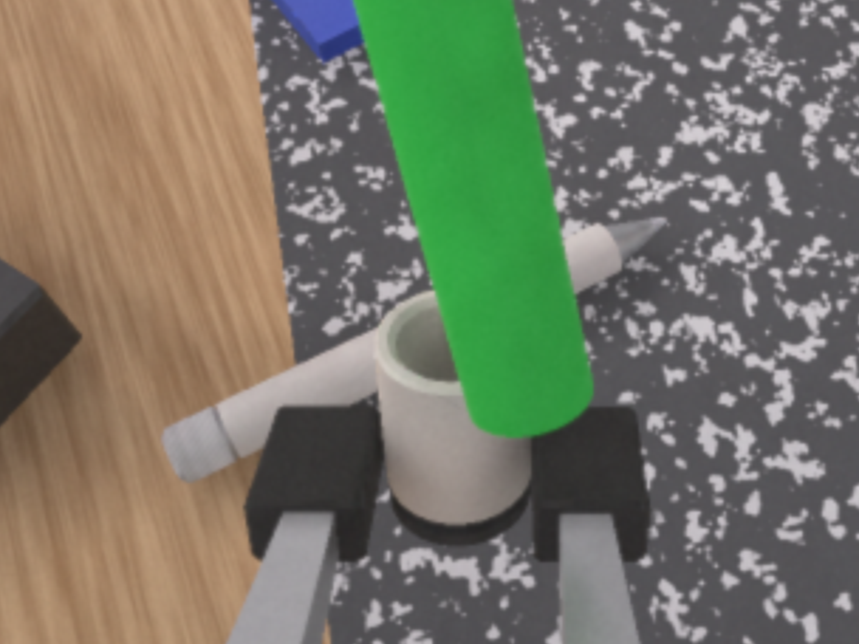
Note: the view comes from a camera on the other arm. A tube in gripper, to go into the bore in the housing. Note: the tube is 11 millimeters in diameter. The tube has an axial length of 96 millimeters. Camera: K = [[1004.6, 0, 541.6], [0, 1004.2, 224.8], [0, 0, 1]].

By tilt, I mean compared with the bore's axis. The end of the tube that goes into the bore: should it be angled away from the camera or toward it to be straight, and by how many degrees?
Away from the camera, 10.5°

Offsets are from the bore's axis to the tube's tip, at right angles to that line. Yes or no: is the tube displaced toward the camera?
Yes

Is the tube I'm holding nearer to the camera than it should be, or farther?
It's nearer than it should be.

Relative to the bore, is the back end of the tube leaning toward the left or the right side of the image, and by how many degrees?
Toward the left side, 11.7 degrees

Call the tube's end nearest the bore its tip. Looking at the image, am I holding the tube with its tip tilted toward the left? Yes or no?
No

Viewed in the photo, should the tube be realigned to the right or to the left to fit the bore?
Left

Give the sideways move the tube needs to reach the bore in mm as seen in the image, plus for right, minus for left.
-6.9 mm

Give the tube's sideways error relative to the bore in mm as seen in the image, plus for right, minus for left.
+6.9 mm
